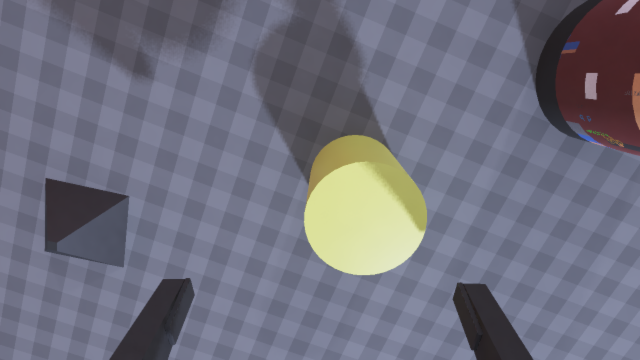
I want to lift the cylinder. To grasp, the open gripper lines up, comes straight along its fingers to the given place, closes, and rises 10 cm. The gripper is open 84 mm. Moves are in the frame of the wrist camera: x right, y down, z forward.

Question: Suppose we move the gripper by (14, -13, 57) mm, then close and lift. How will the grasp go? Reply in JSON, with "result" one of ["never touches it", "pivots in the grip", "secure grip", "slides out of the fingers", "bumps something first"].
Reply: {"result": "slides out of the fingers"}

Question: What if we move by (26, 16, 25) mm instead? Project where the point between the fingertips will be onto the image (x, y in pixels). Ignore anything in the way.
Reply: (388, 309)

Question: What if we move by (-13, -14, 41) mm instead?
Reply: (292, 227)

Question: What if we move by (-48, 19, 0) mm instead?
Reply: (173, 346)

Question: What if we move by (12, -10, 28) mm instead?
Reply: (351, 241)

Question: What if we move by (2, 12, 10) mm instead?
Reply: (327, 315)

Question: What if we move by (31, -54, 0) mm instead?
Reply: (419, 119)

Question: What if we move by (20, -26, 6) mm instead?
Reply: (382, 206)
